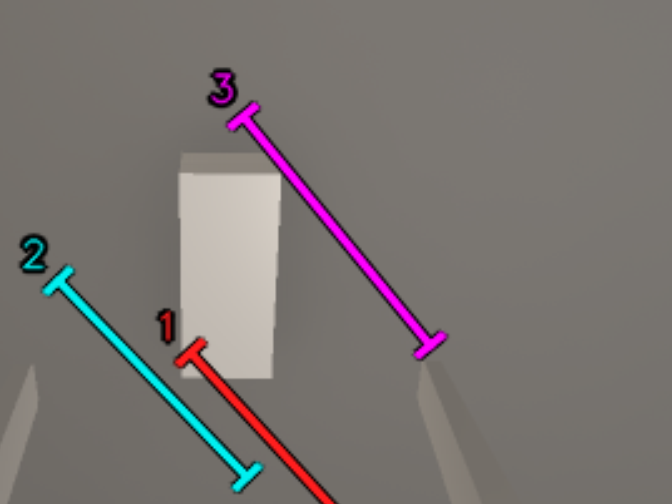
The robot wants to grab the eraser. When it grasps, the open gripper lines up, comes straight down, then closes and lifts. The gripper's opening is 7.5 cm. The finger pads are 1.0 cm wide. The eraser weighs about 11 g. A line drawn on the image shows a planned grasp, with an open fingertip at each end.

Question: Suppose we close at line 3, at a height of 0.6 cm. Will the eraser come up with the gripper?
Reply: No.
